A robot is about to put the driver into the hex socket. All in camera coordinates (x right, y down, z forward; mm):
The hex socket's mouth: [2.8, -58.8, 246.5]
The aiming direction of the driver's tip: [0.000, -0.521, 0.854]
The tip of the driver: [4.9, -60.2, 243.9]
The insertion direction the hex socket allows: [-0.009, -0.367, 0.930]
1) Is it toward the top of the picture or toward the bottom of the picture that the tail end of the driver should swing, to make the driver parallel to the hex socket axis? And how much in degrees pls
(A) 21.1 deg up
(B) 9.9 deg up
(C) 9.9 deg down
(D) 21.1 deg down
B
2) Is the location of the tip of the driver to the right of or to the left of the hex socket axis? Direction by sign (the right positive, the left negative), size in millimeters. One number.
2.1
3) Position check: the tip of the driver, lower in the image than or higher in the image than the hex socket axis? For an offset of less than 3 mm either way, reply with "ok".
ok
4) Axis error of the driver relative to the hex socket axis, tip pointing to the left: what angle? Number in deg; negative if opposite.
-0.5
